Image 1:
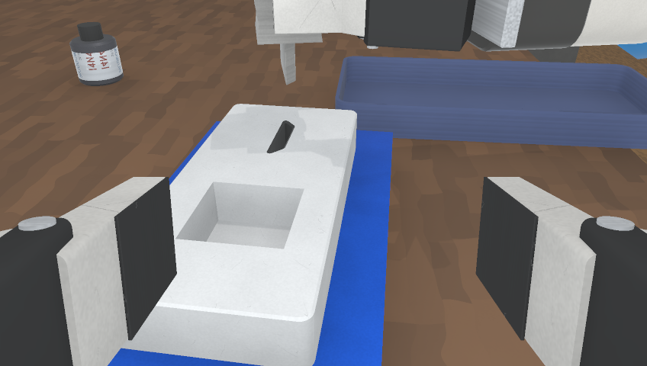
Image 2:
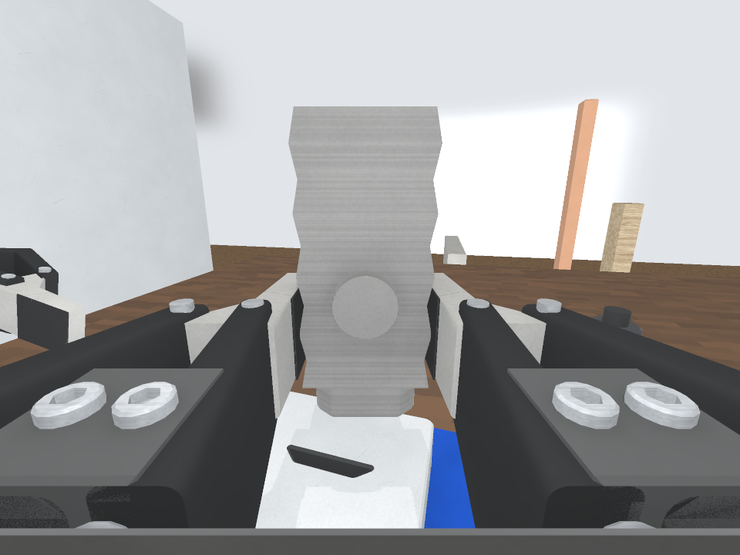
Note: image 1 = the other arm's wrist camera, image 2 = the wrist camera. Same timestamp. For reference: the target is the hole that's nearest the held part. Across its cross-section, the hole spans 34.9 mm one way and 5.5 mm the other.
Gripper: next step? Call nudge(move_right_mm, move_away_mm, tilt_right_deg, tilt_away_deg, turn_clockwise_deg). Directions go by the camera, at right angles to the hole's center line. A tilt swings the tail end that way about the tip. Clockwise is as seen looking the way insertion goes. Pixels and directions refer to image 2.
nudge(-14.6, 6.2, 0, 0, 17)
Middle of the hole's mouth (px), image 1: (282, 136)
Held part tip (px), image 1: (288, 73)
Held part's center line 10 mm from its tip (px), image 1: (287, 52)
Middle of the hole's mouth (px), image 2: (326, 462)
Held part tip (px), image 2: (365, 412)
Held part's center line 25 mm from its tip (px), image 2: (365, 347)
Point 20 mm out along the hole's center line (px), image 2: (324, 417)
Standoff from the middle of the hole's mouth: 27 mm
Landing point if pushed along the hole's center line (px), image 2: (365, 473)
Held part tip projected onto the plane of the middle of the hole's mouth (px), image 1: (290, 122)
